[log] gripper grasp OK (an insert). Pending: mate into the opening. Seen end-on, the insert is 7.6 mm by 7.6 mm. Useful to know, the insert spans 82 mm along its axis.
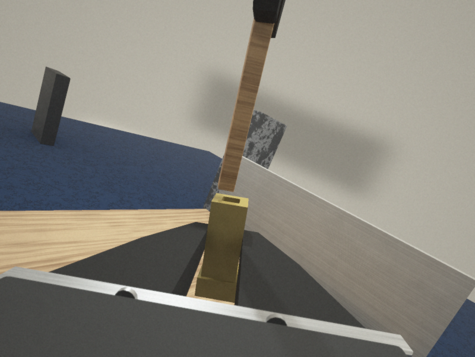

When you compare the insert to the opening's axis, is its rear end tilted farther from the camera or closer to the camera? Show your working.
If it were straight, the insert would be seen about 77° from end-on
It's seen about 69° from end-on
Its rear end leans 77 - 69 = 8° closer to the camera, so its tip points farther from the camera
=> closer
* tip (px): (225,187)
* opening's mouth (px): (231,199)
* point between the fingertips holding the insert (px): (264,27)
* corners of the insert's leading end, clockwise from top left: (217,183), (232,186), (233,192), (218,189)
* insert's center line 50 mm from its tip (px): (250,78)
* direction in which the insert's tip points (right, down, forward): [-0.22, 0.92, 0.32]
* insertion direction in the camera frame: [-0.15, 0.97, 0.19]
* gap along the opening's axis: 5.4 mm
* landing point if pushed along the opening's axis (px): (224,198)
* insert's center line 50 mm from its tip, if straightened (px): (242,79)
